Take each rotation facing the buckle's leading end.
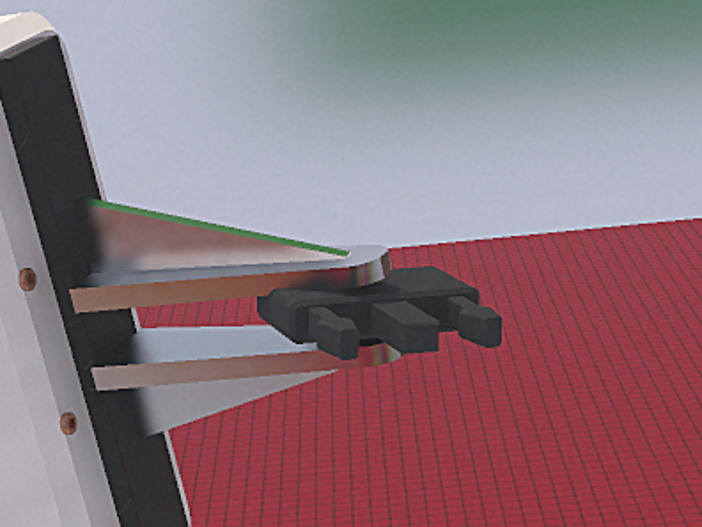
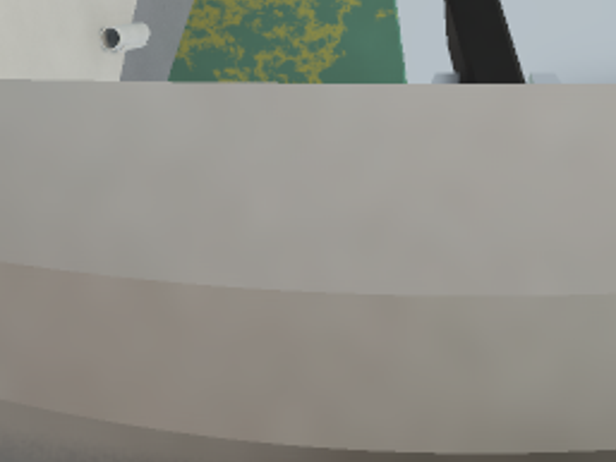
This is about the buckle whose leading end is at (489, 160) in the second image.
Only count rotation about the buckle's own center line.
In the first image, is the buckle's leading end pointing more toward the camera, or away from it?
toward

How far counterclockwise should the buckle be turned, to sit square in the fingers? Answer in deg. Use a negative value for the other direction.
+13.4

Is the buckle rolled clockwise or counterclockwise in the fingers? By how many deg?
clockwise, 13.4°
